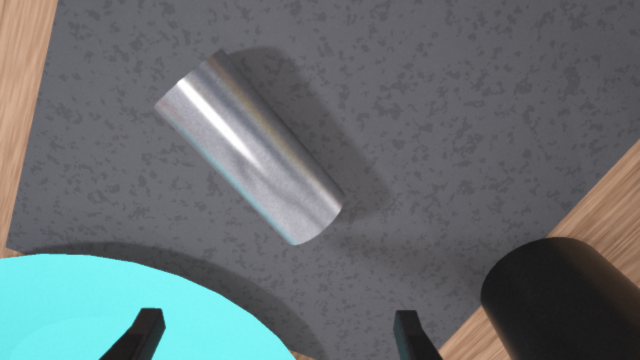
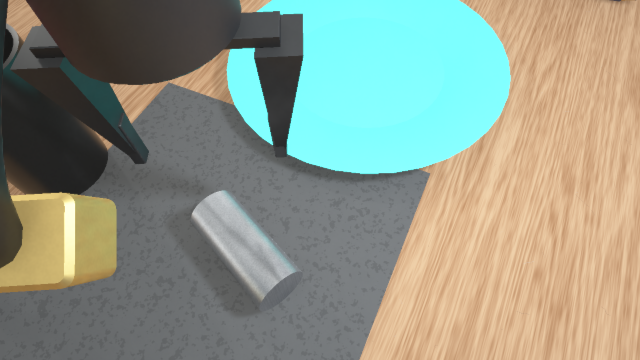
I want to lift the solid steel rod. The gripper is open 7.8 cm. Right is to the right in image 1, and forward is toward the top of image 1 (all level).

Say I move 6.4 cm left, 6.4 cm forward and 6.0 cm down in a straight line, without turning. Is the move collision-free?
No
